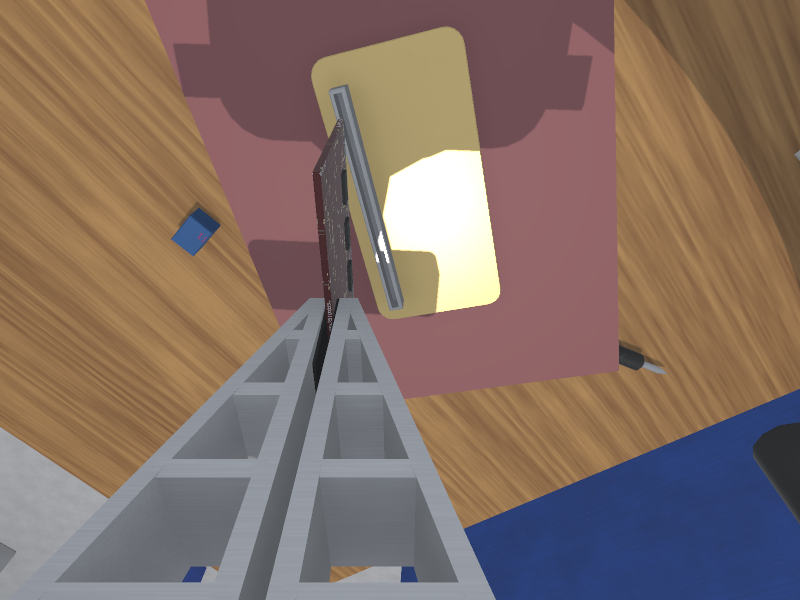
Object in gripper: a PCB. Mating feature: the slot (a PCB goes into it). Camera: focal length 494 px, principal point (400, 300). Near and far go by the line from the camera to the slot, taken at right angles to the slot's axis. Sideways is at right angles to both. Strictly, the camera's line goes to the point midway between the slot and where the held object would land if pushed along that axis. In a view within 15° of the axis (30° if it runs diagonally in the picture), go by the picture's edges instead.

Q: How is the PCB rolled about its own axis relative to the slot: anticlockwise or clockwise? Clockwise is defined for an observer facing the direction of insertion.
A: Clockwise
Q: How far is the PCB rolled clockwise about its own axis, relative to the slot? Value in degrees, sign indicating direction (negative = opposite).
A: 13
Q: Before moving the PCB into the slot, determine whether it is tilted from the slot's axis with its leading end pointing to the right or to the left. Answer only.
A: Left
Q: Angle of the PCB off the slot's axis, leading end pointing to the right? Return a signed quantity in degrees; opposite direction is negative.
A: -4
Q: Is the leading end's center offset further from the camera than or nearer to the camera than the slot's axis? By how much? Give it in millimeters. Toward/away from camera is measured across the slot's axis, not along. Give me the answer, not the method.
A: Further, 5.6 mm
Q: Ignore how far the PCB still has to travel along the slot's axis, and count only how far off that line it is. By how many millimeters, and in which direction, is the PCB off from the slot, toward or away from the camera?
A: 5.6 mm away from the camera
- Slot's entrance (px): (369, 212)
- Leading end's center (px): (348, 246)
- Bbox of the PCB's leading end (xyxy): [338, 125, 356, 340]
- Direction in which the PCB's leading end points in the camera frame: [0.00, -0.53, 0.85]
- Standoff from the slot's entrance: 20.6 mm
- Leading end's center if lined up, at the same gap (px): (361, 234)
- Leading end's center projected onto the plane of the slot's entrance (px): (357, 223)
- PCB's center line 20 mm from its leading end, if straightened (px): (338, 274)
